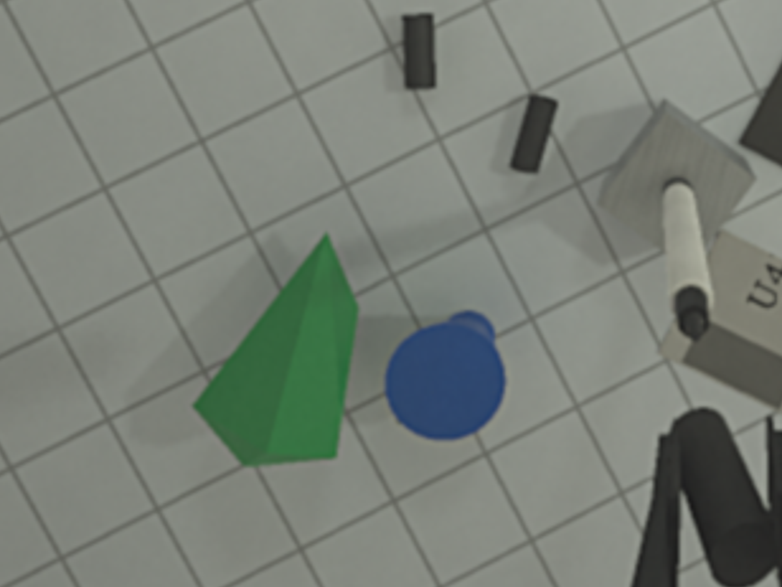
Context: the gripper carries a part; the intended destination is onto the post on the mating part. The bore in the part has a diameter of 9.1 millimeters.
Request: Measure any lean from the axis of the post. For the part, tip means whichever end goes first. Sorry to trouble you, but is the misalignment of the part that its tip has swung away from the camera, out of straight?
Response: No
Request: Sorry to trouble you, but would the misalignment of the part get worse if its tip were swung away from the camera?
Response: No
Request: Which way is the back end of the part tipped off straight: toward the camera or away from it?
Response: The back end is tipped away from the camera.
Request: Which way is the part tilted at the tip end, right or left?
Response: Left
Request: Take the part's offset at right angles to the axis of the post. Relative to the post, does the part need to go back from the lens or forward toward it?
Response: Forward toward the lens, 6 mm.
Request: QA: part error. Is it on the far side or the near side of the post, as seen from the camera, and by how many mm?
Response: Far side, 6 mm
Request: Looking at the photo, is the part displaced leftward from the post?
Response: Yes
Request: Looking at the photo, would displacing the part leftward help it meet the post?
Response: No
